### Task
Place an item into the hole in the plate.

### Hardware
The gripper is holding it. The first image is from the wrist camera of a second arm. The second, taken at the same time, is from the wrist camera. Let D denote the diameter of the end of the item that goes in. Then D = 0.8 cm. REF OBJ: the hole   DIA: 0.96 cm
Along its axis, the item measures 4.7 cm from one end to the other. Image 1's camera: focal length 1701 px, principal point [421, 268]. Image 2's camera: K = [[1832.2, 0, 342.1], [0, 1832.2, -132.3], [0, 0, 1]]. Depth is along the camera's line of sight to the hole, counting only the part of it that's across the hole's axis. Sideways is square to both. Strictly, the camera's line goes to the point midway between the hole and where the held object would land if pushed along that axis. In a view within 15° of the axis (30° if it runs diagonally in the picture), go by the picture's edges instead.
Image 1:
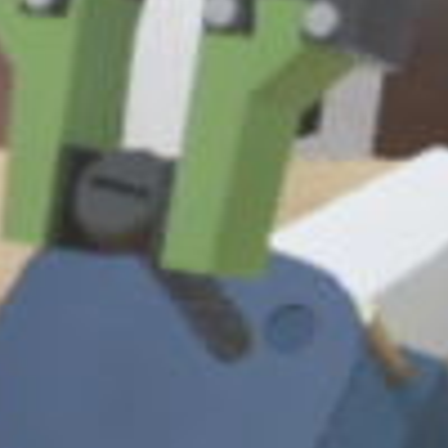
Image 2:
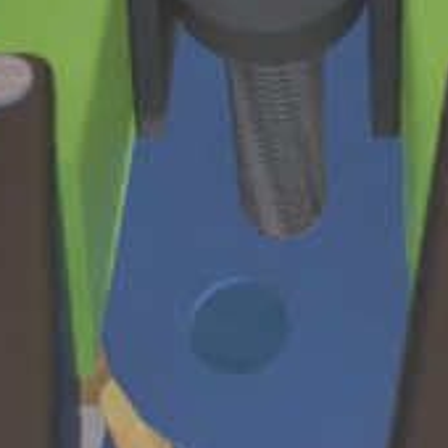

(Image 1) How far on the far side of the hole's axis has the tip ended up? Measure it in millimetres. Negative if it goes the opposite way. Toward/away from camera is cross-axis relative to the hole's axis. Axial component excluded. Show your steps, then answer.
Image 1: tip at [232, 343], hole at [290, 329]
Image 2: tip at [283, 200], hole at [238, 325]
Let g be the gap along the axis, d the offset away from image 1's camera, and s the offset to the right in image 1
s ≈ -9.3 mm
In image 1 it looks 3.2 mm out along the axis: 0.54 g + 0.84 d + 0.02 s = 3.2
In image 2 it looks 10.1 mm out along the axis: 0.36 g - 0.74 d - 0.57 s = 10.1
Solving: g = 9.3 mm, d = -2.0 mm
Final answer: -2.0

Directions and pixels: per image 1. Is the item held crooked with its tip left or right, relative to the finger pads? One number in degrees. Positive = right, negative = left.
0

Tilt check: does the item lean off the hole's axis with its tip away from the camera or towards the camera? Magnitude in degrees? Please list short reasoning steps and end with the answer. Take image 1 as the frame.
Tip at [232, 343]
30 mm back along its center line: [164, 249]
If it were straight, that would be at [167, 252]
The difference has a component of 3.9 px away from the camera
At about 5.33 px/mm, that's 3.9 / 5.33 = 0.7 mm
Its rear end leans asin(0.7 / 30) = 1° that way, so its tip points towards the camera
Final answer: 1° towards
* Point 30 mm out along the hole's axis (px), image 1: [233, 240]
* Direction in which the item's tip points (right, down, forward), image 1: [0.25, 0.50, 0.83]
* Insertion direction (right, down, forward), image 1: [0.23, 0.49, 0.84]
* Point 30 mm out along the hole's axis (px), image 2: [213, 189]
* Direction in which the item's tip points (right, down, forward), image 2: [0.00, 0.56, 0.83]
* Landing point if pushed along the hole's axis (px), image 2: [288, 241]
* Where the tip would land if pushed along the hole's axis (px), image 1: [250, 367]

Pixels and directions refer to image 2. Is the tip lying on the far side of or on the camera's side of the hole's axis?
Far side
